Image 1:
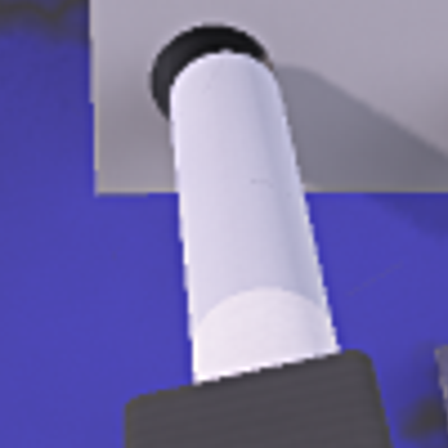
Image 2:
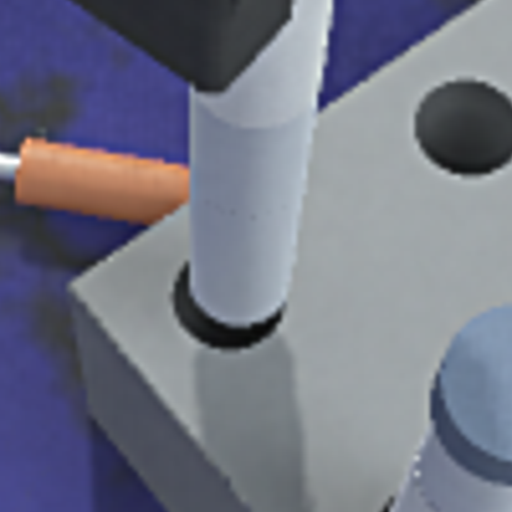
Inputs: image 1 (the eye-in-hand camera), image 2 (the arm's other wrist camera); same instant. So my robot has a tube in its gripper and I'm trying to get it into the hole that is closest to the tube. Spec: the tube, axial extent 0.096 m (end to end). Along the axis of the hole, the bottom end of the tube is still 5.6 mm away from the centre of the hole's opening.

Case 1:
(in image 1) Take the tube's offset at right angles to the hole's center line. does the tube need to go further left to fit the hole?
yes
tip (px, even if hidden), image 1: (224, 98)
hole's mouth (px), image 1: (212, 81)
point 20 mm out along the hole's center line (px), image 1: (225, 166)
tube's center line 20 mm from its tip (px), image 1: (239, 188)
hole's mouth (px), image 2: (229, 297)
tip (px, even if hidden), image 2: (239, 281)
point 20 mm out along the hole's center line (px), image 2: (233, 225)
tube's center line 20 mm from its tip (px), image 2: (245, 205)
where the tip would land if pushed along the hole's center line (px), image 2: (237, 299)
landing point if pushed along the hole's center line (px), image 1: (221, 76)
